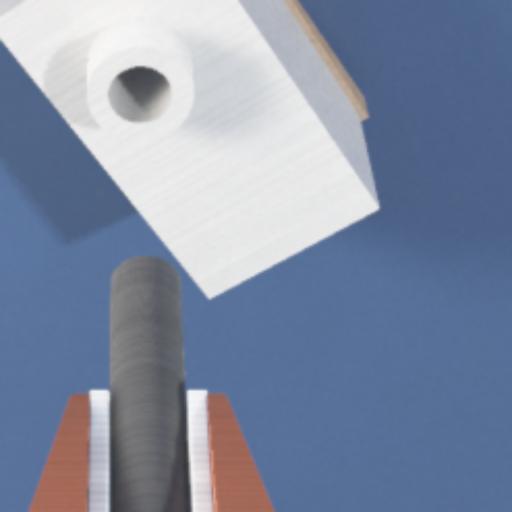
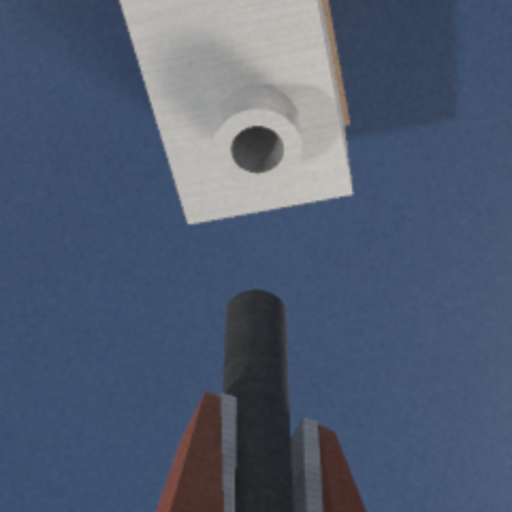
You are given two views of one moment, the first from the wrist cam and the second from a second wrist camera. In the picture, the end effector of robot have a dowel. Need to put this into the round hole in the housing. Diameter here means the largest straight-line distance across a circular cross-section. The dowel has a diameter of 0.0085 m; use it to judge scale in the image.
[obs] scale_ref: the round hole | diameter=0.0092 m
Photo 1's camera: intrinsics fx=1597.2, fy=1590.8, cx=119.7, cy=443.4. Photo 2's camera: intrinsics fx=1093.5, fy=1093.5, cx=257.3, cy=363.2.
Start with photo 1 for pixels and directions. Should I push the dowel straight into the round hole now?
Yes. It's lined up and straight, so guide it straight in.
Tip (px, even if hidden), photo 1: (145, 278)
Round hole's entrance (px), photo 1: (140, 95)
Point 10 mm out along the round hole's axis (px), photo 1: (140, 131)
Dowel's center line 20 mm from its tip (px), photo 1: (147, 384)
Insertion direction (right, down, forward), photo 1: [0.00, -0.67, 0.74]
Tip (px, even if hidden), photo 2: (255, 309)
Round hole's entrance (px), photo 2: (257, 150)
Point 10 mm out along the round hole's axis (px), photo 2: (257, 180)
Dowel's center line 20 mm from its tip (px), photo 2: (255, 406)
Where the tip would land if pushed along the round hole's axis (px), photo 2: (256, 149)
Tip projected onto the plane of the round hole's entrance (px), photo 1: (141, 94)
